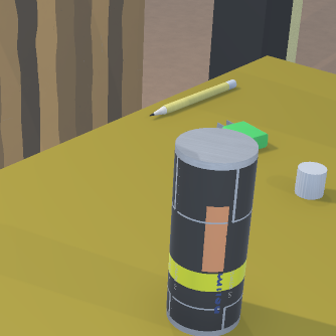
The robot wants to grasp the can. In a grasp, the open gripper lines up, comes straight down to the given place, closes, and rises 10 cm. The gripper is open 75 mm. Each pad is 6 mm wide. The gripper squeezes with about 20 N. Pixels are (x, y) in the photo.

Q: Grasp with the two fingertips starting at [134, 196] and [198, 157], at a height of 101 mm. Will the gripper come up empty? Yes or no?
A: Yes
